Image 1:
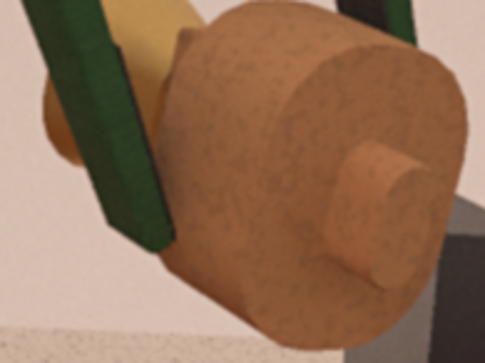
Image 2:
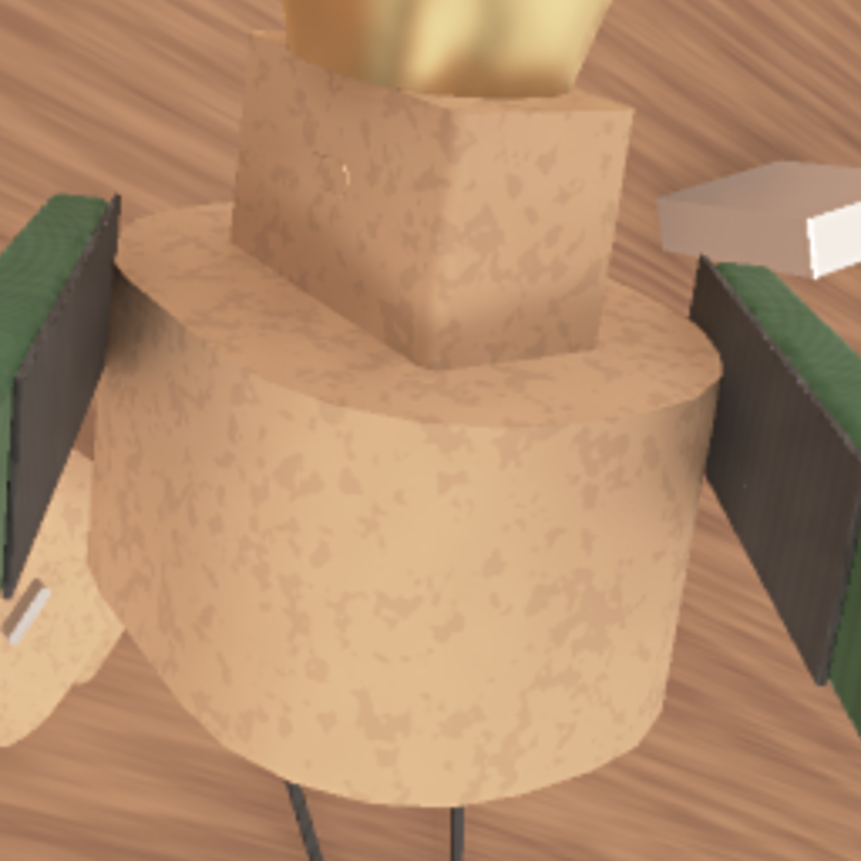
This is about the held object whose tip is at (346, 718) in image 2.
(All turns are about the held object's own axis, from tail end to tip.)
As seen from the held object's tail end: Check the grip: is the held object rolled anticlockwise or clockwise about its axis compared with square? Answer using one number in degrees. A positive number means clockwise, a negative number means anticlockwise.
-31.6
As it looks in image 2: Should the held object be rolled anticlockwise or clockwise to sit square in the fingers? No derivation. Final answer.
Clockwise
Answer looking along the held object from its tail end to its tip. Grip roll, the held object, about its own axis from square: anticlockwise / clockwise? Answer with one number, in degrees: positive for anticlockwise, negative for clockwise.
31.6
